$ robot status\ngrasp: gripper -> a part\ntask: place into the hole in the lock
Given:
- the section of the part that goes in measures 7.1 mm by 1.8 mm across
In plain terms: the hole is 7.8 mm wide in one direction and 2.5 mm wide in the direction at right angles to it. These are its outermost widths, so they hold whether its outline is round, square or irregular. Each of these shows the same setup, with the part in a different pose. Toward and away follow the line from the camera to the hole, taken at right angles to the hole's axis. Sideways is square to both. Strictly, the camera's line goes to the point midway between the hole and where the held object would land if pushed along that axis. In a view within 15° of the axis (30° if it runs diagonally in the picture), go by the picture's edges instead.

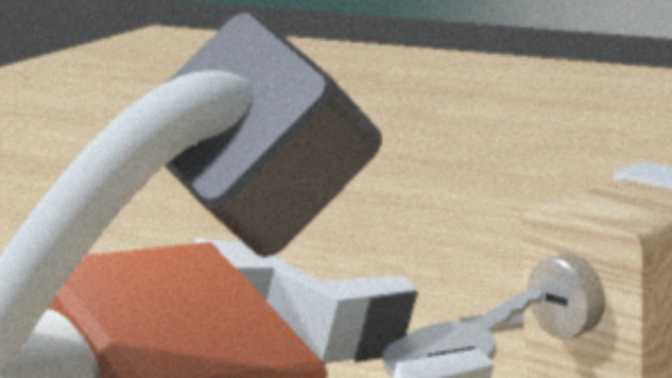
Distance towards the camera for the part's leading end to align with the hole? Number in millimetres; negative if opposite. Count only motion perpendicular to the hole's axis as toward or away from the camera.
+4
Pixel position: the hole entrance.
(556, 299)

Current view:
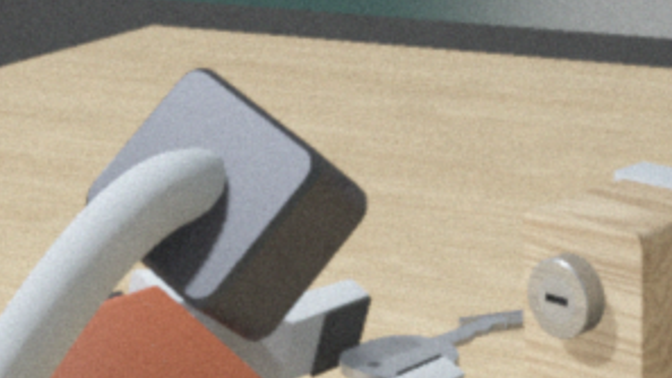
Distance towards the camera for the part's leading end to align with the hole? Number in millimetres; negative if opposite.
0
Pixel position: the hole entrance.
(556, 299)

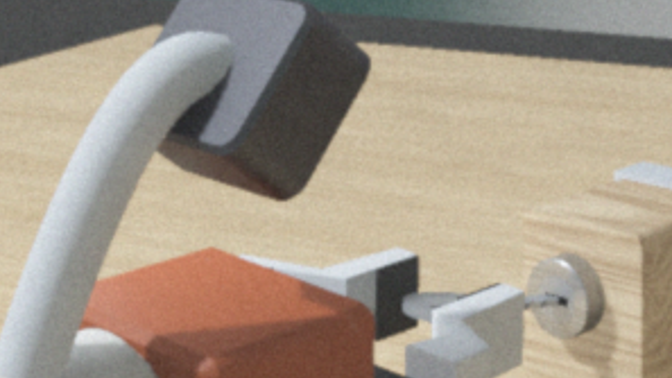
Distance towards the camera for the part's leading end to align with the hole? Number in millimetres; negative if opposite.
0
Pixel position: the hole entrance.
(556, 299)

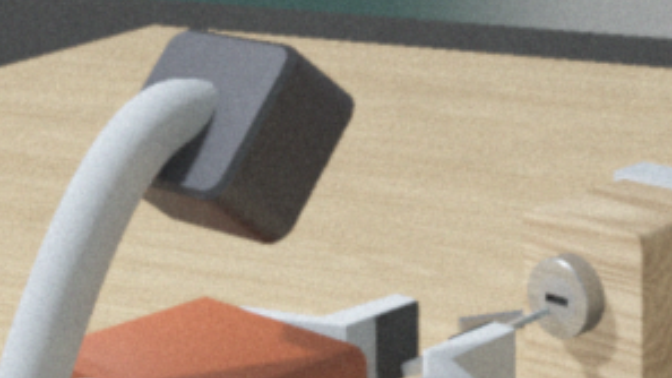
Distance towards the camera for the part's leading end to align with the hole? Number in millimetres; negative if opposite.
+4
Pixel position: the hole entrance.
(556, 299)

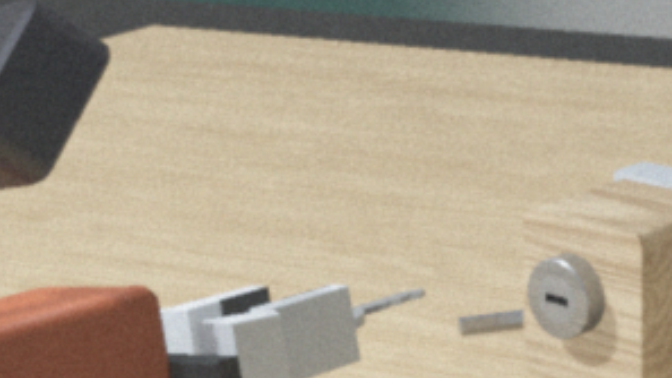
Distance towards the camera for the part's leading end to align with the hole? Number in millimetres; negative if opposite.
+29
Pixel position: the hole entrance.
(556, 299)

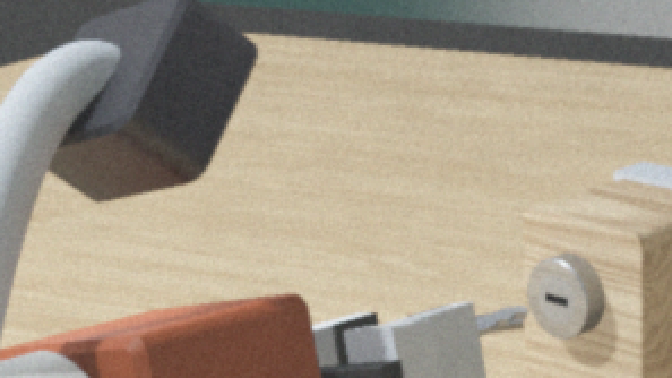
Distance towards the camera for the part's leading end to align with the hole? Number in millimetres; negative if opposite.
+2
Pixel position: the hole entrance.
(556, 299)

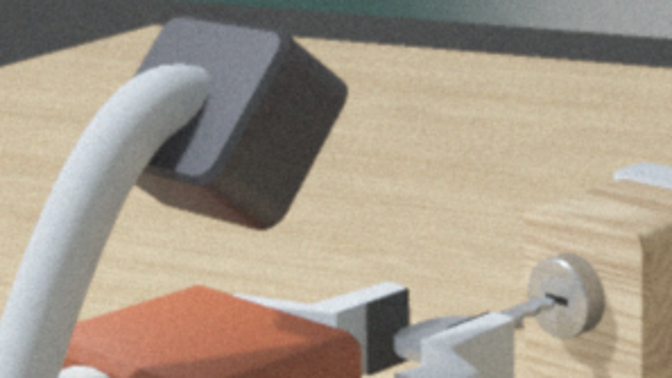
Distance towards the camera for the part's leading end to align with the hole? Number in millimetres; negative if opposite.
0
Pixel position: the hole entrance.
(556, 299)

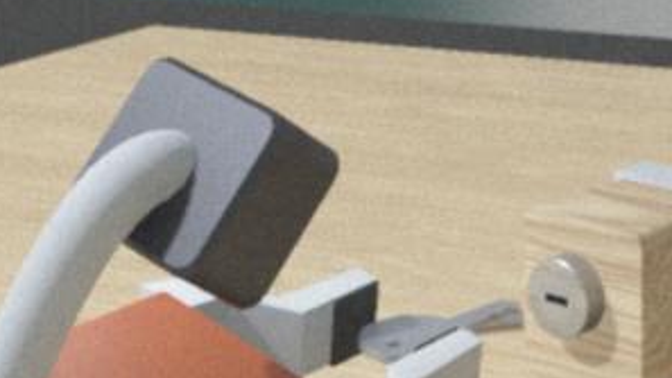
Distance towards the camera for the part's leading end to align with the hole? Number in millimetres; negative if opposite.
+2
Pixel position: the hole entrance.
(556, 299)
